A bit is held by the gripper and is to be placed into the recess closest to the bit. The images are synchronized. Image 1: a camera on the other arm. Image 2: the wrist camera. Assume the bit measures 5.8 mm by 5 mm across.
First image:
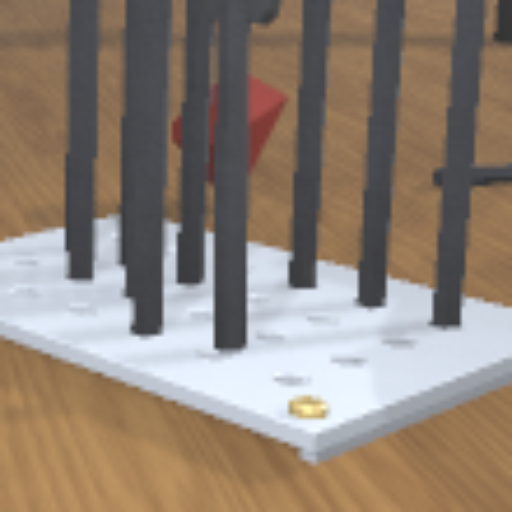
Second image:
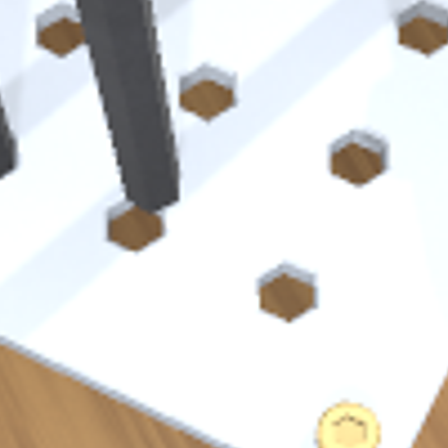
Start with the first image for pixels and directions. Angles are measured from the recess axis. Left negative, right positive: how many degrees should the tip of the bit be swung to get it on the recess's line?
-2°

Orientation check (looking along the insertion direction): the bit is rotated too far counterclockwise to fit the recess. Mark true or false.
False

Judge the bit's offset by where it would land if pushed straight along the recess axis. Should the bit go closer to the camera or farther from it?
Closer

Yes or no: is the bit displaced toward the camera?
No

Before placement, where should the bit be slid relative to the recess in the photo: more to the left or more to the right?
It should be slid more to the left.
